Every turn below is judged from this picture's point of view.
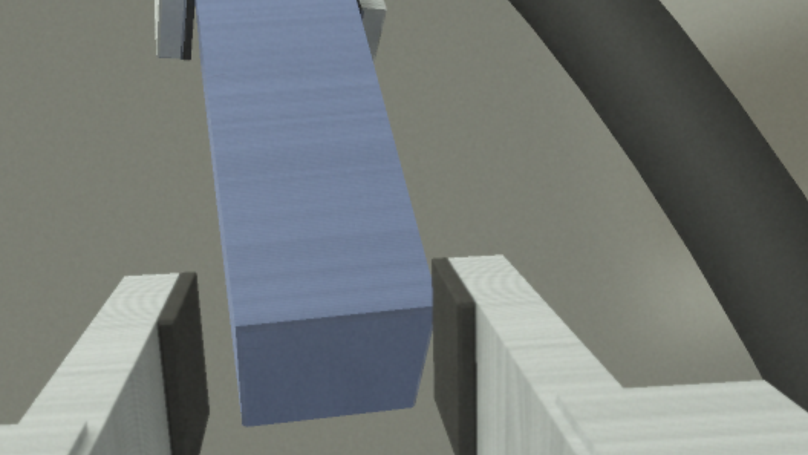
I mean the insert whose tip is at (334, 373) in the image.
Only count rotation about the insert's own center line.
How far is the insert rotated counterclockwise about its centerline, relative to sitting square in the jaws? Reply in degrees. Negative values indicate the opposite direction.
8
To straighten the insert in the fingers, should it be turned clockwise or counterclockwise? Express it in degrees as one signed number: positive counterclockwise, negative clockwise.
-8
